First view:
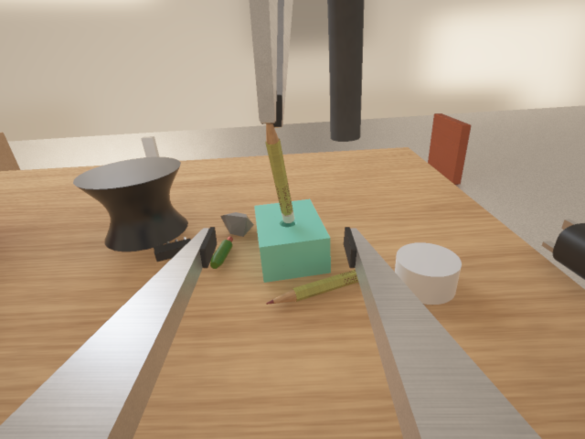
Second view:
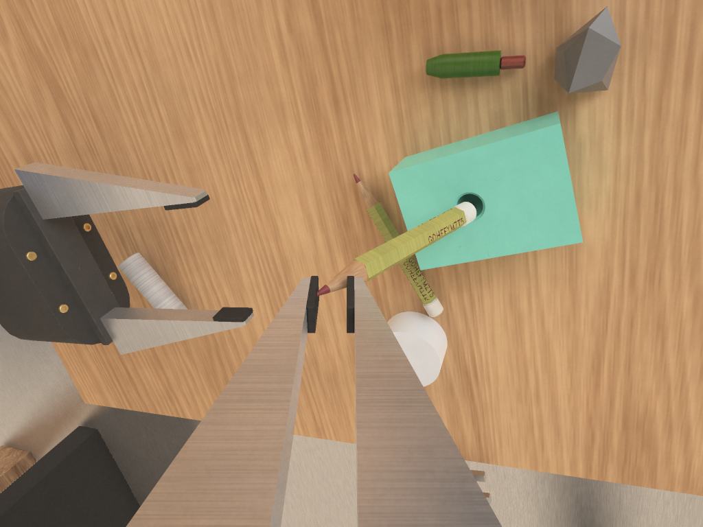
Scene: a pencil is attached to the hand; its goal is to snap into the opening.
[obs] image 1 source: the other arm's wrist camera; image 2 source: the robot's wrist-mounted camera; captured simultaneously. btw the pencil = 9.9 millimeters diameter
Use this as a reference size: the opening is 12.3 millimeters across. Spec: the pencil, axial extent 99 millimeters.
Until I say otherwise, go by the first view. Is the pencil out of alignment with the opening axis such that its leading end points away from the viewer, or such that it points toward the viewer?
away
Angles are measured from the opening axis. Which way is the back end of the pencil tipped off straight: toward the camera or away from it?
The back end is tipped toward the camera.
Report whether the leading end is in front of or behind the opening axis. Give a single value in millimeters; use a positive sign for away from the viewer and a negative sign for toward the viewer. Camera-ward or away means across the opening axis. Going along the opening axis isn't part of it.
0
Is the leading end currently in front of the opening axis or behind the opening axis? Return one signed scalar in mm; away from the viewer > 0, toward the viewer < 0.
0
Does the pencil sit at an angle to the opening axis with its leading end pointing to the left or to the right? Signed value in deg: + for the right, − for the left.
5.0
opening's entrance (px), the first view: (288, 222)
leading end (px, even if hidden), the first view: (288, 219)
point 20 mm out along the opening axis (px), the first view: (286, 201)
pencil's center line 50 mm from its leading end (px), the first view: (279, 173)
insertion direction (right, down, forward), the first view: [0.06, 0.89, 0.45]
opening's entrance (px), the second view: (469, 207)
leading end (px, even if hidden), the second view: (467, 211)
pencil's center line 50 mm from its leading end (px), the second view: (404, 246)
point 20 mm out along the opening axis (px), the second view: (463, 222)
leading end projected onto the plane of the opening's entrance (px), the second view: (468, 209)
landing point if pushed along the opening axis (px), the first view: (289, 223)
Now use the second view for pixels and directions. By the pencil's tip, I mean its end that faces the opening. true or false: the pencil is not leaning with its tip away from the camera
true
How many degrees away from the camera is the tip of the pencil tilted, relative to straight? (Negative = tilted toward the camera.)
-5.7°
